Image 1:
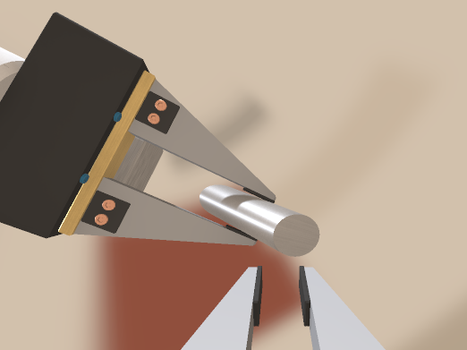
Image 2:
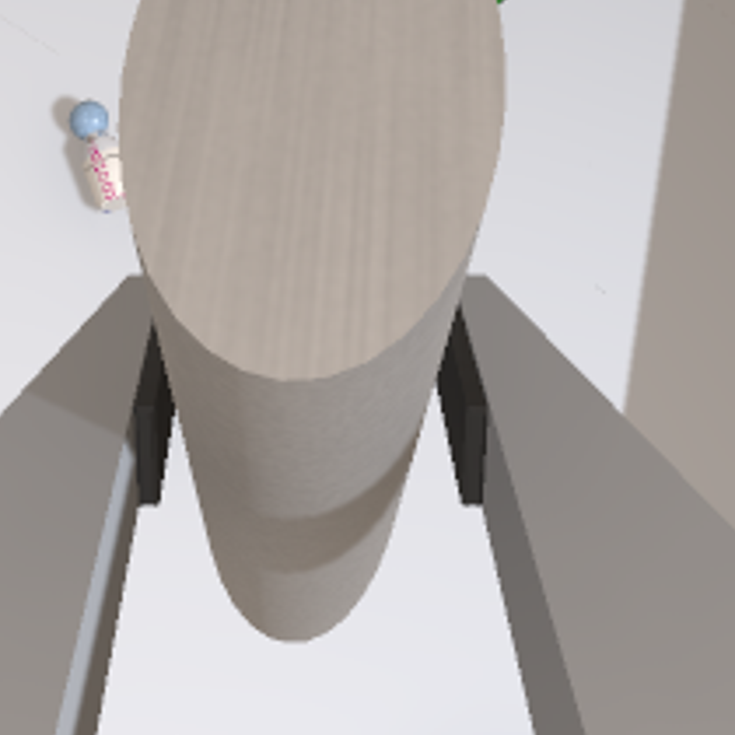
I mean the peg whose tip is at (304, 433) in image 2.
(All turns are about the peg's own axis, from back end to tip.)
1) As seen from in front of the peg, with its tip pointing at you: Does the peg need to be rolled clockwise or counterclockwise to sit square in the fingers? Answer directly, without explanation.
clockwise
